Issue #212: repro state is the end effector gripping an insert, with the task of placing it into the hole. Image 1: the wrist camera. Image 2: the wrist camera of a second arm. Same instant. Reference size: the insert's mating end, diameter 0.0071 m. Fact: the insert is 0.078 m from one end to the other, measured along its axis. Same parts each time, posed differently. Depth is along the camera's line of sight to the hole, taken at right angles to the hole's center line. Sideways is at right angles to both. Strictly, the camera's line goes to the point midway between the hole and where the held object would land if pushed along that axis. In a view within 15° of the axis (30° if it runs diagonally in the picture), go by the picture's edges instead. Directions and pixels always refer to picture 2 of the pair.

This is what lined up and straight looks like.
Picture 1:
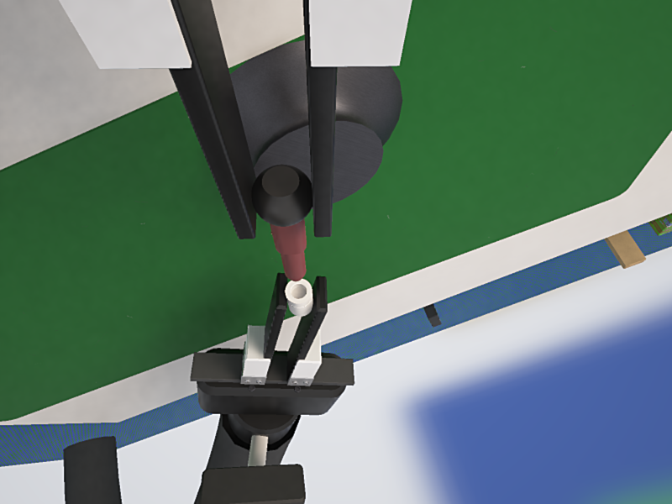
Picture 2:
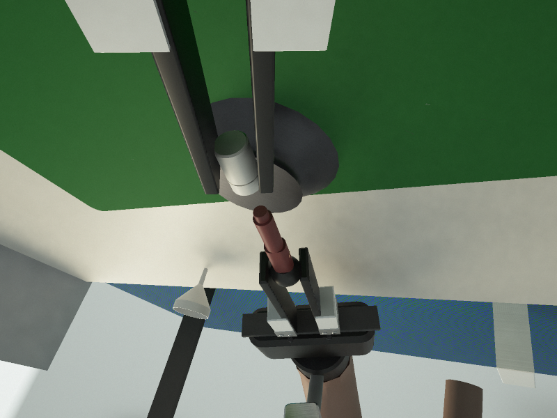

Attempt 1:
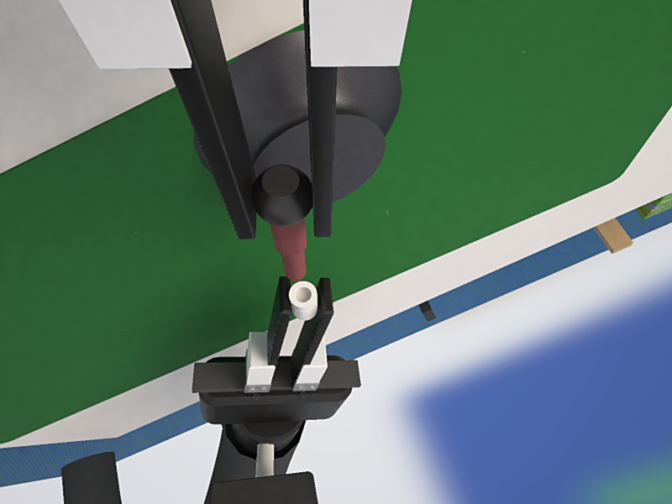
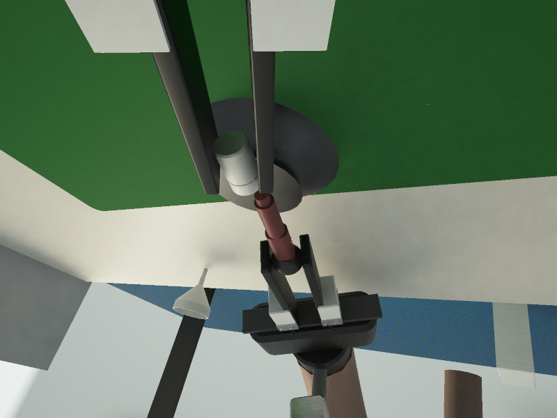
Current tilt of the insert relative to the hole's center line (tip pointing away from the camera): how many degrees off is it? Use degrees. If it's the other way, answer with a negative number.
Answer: 0.0

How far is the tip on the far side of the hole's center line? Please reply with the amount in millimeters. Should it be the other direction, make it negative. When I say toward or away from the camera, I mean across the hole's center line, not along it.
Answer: 3

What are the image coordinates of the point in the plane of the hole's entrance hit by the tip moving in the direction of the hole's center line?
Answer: (252, 173)

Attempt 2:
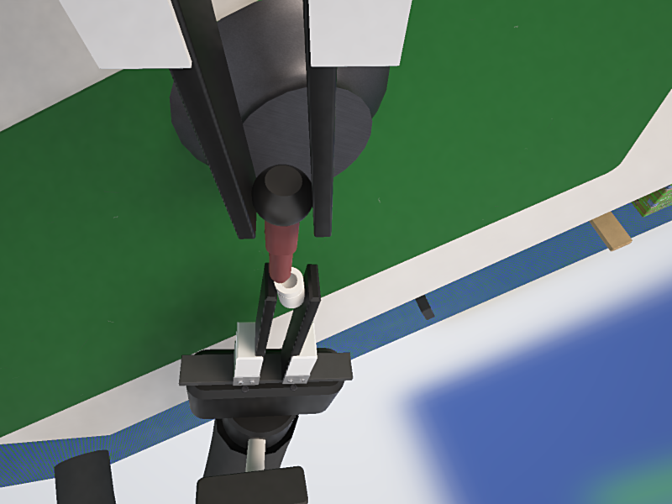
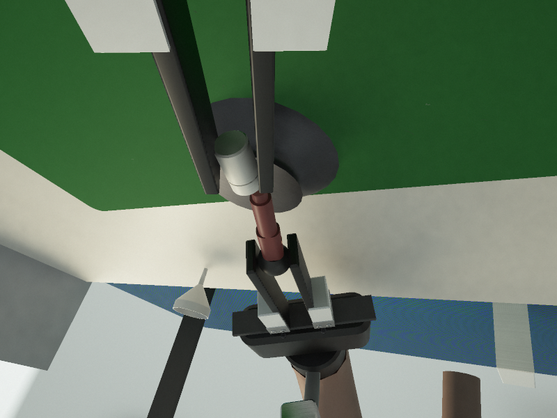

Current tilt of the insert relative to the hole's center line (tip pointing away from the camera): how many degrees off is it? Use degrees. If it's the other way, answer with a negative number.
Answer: -2.6

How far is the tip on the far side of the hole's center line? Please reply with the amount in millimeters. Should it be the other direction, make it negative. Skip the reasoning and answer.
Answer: -1

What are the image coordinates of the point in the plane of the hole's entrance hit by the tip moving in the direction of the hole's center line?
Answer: (255, 181)

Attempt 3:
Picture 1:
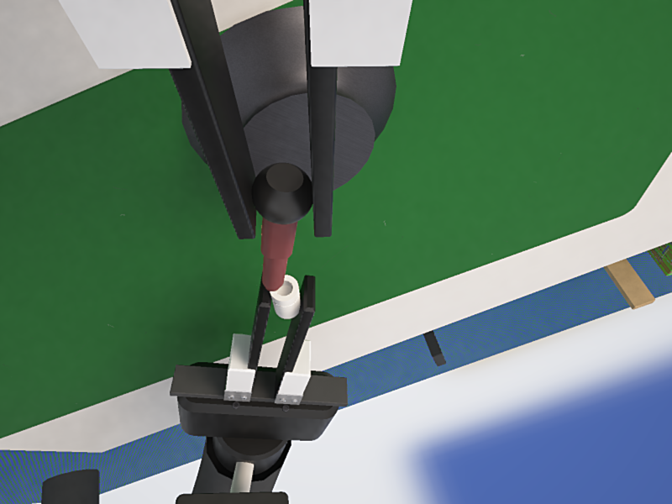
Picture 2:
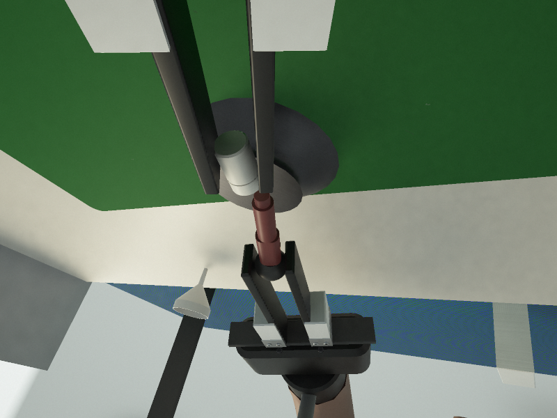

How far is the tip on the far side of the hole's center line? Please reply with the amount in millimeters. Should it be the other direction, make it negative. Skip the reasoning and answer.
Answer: -3

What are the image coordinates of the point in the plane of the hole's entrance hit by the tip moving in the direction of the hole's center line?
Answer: (257, 184)

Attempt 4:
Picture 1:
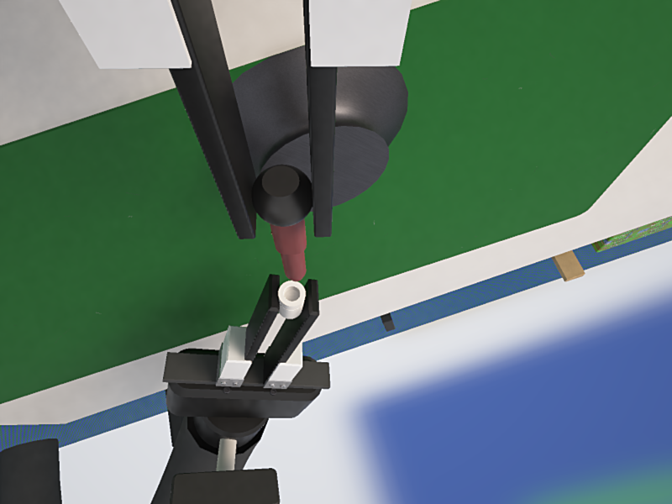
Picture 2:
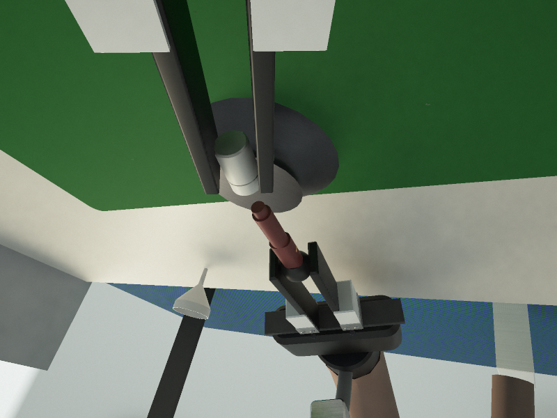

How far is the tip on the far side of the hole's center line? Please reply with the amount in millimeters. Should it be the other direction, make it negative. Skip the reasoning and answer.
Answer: 2

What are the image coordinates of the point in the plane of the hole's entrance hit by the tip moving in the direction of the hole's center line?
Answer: (245, 179)

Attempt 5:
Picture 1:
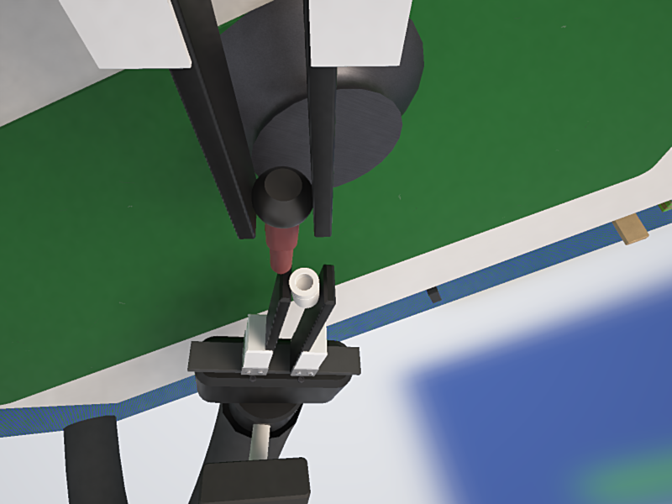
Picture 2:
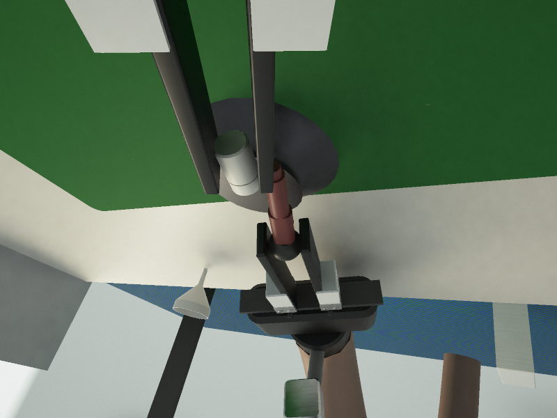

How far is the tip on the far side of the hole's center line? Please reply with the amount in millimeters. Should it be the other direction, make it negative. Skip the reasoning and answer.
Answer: 4

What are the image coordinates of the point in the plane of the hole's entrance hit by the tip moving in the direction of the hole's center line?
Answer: (272, 165)
